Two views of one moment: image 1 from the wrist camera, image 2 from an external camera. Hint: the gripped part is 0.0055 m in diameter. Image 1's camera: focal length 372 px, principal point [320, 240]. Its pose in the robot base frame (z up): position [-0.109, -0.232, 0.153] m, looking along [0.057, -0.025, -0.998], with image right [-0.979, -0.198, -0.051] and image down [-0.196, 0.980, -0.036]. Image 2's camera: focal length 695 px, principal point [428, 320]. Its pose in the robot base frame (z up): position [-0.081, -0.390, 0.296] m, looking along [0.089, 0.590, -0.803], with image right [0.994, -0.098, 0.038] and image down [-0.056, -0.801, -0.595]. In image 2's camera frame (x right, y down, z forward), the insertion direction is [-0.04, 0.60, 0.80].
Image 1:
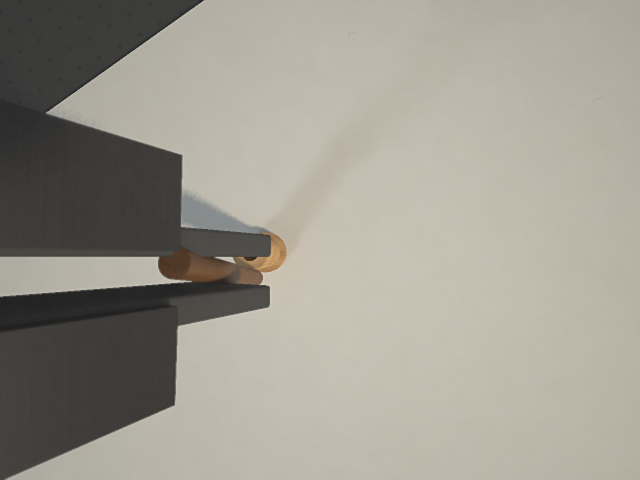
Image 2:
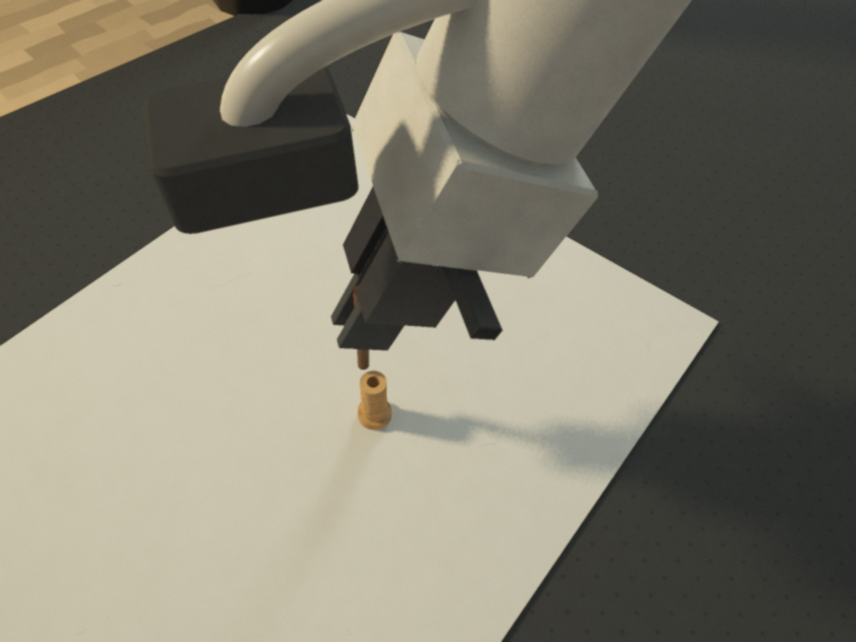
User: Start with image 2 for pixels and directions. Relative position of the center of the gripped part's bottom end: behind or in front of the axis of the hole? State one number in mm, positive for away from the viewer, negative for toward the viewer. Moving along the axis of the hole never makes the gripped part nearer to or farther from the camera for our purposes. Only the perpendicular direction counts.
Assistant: 7.9
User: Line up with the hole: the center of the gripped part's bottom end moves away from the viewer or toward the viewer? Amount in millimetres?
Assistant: Toward, 7.9 mm
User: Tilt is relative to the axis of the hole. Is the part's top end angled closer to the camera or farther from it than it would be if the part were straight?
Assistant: It's angled closer to the camera.
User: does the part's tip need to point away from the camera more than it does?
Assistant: no
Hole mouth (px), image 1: [249, 252]
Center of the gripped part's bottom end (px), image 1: [254, 278]
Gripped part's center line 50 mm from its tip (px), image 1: [198, 267]
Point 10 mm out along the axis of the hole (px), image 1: [242, 252]
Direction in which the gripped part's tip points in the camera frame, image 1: [0.04, 0.14, 0.99]
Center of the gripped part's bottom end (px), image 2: [363, 364]
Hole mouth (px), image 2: [373, 382]
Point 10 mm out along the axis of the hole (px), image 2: [372, 369]
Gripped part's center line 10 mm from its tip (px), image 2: [363, 354]
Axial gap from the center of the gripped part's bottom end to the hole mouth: 2.5 mm
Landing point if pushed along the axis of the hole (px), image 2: [363, 367]
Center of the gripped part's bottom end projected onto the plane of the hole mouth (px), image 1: [256, 277]
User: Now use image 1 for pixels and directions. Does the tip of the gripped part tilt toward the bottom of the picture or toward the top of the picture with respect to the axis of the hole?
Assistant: Down
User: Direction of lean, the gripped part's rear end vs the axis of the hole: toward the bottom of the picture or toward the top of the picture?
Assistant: Up
